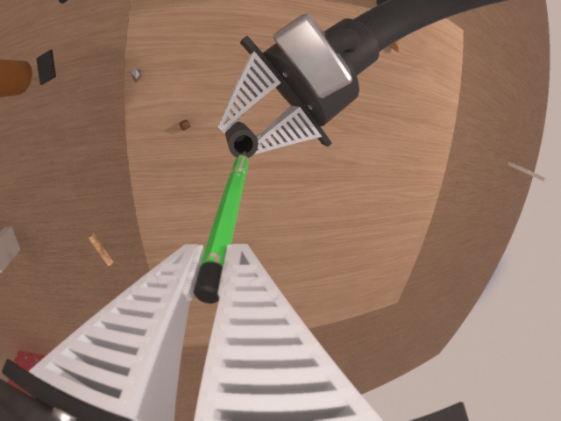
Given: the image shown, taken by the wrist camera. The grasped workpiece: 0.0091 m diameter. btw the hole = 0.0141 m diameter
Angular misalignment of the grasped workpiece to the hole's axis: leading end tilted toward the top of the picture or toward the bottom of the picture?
up
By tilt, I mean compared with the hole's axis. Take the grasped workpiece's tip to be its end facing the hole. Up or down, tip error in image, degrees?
Up 6°
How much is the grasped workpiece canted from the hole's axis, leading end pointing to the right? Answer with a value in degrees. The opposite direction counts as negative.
14
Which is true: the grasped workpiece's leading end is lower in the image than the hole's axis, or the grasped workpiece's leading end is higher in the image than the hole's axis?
lower
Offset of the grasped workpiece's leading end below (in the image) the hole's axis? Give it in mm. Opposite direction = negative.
4.2
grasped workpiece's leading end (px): [244, 151]
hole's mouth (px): [243, 144]
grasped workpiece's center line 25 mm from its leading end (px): [240, 166]
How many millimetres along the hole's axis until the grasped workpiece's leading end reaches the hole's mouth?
Unclear from nearly end-on: about 0 to 19 mm. A look from the side would settle it.
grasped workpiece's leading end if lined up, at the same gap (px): [244, 146]
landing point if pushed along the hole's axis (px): [244, 150]
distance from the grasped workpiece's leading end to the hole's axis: 4.3 mm
